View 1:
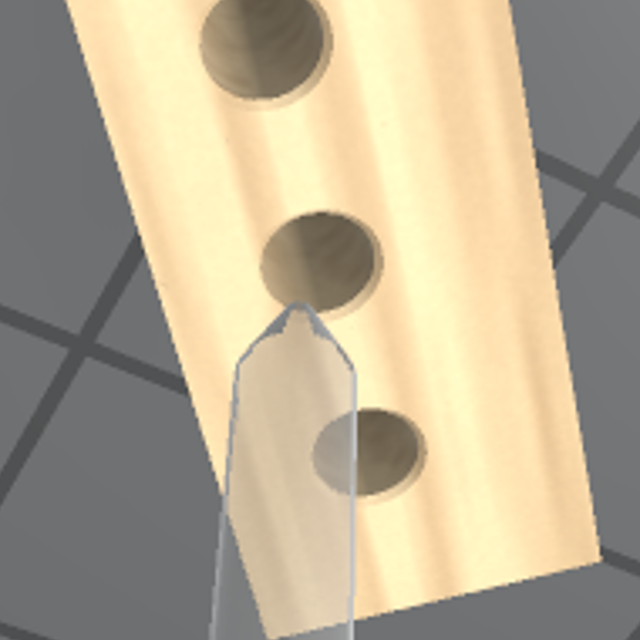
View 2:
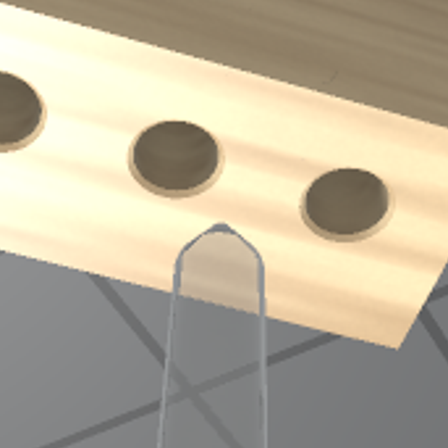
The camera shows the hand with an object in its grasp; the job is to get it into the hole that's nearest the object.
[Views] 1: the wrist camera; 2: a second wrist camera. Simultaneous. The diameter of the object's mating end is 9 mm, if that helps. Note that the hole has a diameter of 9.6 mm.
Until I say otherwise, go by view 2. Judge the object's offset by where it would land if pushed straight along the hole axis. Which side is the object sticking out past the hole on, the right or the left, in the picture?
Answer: right
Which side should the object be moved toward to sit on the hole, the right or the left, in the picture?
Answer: left
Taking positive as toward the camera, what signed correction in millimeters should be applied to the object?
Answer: -1 mm
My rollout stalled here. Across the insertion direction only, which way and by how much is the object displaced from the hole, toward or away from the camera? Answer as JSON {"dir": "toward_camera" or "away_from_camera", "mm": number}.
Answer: {"dir": "toward_camera", "mm": 1}
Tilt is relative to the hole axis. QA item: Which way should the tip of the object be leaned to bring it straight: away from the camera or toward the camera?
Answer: The tip should be leaned 10.2° toward the camera.
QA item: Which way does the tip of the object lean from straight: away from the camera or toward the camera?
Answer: The tip leans 10.2° away from the camera.
